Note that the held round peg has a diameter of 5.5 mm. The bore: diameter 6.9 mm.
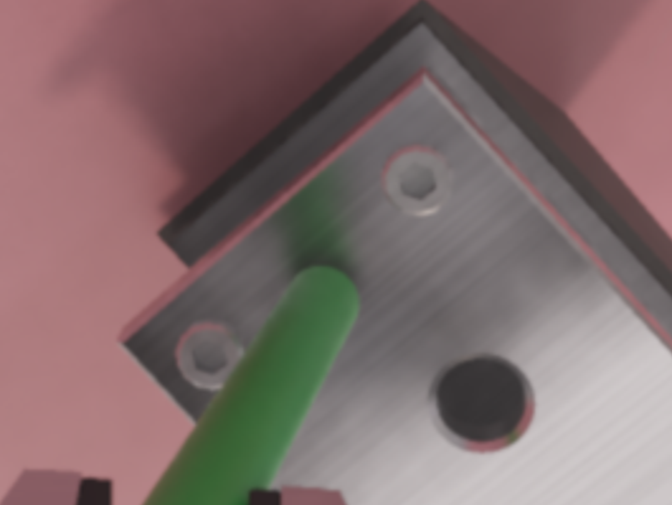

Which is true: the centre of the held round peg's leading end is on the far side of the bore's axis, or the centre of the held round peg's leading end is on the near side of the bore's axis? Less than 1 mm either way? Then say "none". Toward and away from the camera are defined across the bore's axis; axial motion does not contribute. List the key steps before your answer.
Tip at (322, 301), bore at (481, 403)
Gap along the axis ≈ 1.4 mm
Pushed straight in, it lands at (323, 295)
Its miss has a component of 101.8 px to the near side
Scale that way ≈ 12.4 px/mm
Offset = 101.8 / 12.4 = 8.2 mm
So: near side
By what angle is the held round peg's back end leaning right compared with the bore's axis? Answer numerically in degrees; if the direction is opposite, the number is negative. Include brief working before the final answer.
Tip at (322, 301)
30 mm back along its center line: (232, 455)
If it were straight, that would be at (294, 460)
The difference has a component of 63.0 px left
At about 17.21 px/mm, that's 63.0 / 17.21 = 3.7 mm
Its back end leans asin(3.7 / 30) = 7° that way, so its tip points right
So: -7
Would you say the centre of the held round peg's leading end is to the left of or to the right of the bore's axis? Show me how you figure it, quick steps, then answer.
Tip at (322, 301), bore at (481, 403)
Gap along the axis ≈ 1.4 mm
Pushed straight in, it lands at (323, 295)
Its miss has a component of 159.3 px left
Scale that way ≈ 13.15 px/mm
Offset = 159.3 / 13.15 = 12.1 mm
So: left
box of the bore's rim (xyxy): [435, 360, 527, 445]
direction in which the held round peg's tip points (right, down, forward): [0.26, -0.19, 0.95]
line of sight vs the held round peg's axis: 20°
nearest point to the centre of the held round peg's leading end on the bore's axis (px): (482, 410)
